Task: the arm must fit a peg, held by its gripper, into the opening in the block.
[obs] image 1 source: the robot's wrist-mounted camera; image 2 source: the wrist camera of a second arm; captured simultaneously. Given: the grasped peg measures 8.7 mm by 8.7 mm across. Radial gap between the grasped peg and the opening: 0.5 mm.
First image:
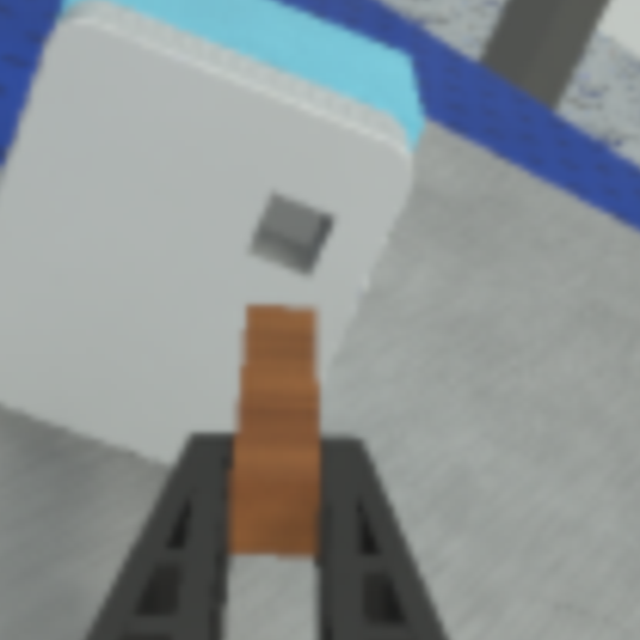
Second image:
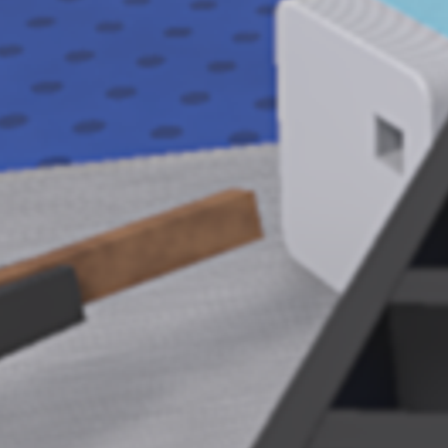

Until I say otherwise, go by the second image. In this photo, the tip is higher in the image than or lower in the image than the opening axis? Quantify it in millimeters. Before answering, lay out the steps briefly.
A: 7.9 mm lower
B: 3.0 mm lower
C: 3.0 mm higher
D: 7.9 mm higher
Tip at [247, 212], opening at [388, 145]
Gap along the axis ≈ 29.3 mm
Pushed straight in, it lands at [389, 161]
Its miss has a component of 16.0 px down in the image
Scale that way ≈ 5.34 px/mm
Offset = 16.0 / 5.34 = 3.0 mm
Answer: B
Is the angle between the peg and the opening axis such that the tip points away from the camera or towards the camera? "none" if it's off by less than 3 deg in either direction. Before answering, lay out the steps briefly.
Tip at [247, 212]
20 mm back along its center line: [139, 252]
If it were straight, that would be at [139, 252]
The difference has a component of 0.0 px towards the camera
At about 2.37 px/mm, that's 0.0 / 2.37 = 0.0 mm
Its rear end leans asin(0.0 / 20) = 0° that way
Answer: none
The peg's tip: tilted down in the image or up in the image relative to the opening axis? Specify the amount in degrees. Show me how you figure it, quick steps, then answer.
Tip at [247, 212]
20 mm back along its center line: [139, 252]
If it were straight, that would be at [139, 252]
The difference has a component of 0.0 px down in the image
At about 5.97 px/mm, that's 0.0 / 5.97 = 0.0 mm
Its rear end leans asin(0.0 / 20) = 0° that way
Answer: 0 deg
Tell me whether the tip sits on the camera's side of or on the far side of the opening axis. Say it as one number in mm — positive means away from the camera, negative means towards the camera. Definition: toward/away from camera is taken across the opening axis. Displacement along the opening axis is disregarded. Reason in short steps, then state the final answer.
The second image: tip at [247, 212], opening at [388, 145]
The first image: tip at [280, 338], opening at [291, 235]
Let g be the gap along the axis, d the offset away from the second image's camera, and s the offset downward in the second image
s ≈ 3.0 mm
In the second image it looks 26.3 mm out along the axis: 0.87 g + 0.49 d = 26.3
In the first image it looks -0.9 mm across the axis (right is positive): -0.98 d + 0.2 s = -0.9
Solving: g = 29.4 mm, d = 1.5 mm
Answer: 1.5
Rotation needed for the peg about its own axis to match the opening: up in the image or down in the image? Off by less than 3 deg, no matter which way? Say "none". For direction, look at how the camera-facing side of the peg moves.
down
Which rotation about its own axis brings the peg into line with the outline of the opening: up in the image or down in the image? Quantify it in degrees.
down, 20 deg
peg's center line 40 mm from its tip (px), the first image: [275, 489]
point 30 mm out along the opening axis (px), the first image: [289, 316]
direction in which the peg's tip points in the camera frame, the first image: [0.01, -0.47, 0.88]
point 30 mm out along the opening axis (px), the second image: [242, 196]
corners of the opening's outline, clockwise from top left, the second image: [374, 113], [403, 131], [403, 177], [374, 158]
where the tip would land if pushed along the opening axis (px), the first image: [283, 257]
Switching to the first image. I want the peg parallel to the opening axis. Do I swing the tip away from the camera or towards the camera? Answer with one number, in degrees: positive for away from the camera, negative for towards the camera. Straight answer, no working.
0
